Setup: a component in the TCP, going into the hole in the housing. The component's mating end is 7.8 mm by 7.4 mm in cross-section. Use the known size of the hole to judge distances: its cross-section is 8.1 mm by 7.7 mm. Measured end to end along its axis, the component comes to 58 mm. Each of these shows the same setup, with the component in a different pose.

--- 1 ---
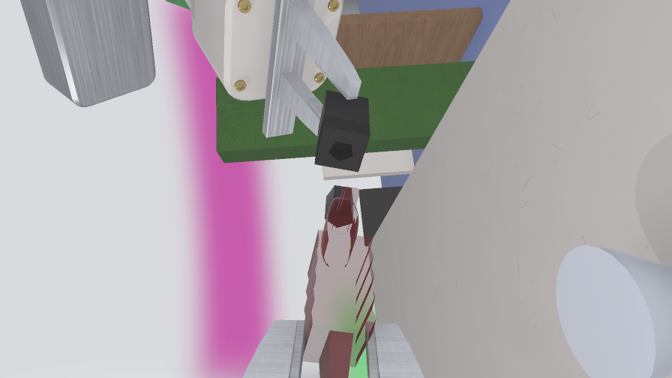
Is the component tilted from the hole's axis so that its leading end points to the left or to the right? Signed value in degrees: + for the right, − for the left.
0
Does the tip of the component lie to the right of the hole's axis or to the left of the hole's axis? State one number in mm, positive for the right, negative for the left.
0.3

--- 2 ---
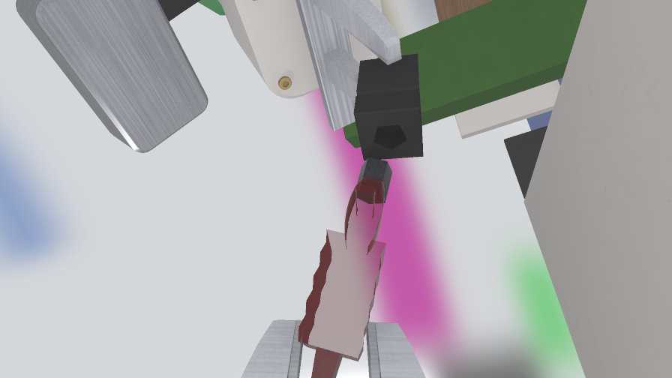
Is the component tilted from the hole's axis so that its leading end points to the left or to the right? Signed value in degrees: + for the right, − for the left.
10
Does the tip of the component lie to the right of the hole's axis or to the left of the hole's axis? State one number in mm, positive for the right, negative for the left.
-2.6
